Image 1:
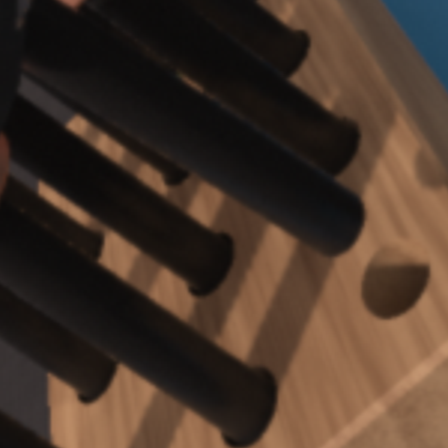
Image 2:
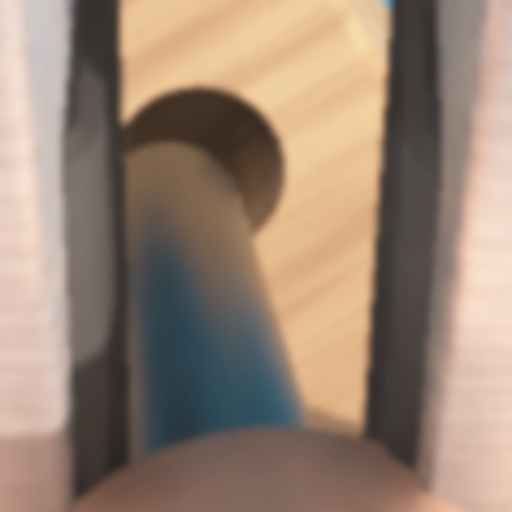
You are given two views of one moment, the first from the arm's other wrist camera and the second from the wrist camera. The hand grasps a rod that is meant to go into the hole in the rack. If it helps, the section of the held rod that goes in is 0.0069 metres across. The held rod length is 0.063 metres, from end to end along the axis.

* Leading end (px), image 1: (337,223)
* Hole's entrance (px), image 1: (395,277)
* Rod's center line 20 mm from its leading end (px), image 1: (183,124)
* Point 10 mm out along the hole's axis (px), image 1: (320,222)
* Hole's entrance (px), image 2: (198,171)
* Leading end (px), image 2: (167,217)
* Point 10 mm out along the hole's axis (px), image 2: (193,228)
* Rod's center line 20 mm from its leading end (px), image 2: (194,342)
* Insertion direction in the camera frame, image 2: [0.01, -0.23, 0.97]
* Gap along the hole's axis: 7.8 mm
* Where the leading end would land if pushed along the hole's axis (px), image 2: (172,173)
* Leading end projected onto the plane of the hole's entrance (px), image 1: (395,265)

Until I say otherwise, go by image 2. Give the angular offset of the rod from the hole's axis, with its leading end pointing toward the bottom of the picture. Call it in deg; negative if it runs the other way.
+1.5

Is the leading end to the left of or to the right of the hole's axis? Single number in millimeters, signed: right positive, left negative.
-1.2

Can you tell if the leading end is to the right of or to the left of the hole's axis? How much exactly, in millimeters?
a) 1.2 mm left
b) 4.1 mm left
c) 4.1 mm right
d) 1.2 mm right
a

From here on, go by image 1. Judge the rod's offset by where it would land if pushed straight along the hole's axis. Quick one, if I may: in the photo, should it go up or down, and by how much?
Down, 0.9 mm

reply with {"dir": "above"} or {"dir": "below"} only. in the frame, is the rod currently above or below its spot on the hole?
{"dir": "above"}

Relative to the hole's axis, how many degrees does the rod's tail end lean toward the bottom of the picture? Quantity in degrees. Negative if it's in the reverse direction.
+3.0

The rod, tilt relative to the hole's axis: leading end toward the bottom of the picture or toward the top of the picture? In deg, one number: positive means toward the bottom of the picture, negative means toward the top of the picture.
-3.0

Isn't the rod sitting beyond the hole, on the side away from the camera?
Yes
